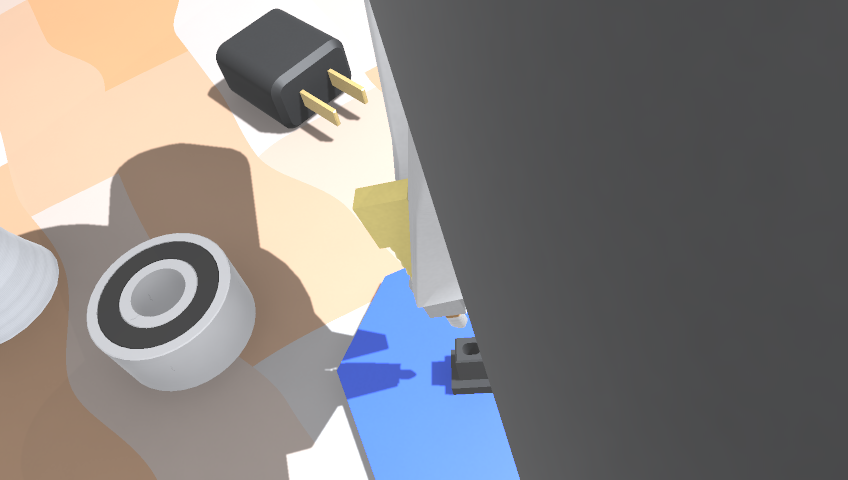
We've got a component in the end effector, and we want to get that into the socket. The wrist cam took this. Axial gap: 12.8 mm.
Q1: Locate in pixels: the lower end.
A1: (461, 325)

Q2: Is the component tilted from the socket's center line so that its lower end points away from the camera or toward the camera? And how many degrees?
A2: Toward, 2 degrees

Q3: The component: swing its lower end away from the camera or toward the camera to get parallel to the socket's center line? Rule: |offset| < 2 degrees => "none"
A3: Away

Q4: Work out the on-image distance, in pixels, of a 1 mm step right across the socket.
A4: 4.4

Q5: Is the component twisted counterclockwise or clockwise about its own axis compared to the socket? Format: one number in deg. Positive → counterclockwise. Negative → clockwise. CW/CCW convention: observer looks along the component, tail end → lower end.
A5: -3

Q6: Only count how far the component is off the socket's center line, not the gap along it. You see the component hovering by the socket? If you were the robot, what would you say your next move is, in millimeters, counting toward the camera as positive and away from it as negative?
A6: -0.7 mm

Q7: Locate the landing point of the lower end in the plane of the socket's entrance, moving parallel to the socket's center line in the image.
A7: (467, 352)

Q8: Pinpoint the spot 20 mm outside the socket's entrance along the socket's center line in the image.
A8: (462, 304)

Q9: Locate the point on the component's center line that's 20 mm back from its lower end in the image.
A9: (430, 275)

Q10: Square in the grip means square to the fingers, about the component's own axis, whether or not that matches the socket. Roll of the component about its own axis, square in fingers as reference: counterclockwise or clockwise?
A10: Clockwise

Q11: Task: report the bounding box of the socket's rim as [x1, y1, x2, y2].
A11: [462, 342, 480, 354]

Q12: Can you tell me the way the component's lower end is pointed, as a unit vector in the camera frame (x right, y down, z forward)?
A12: [0.34, 0.57, 0.75]

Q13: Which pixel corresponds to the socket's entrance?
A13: (471, 348)

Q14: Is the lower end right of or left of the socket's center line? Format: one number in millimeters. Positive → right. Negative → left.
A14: -1.1
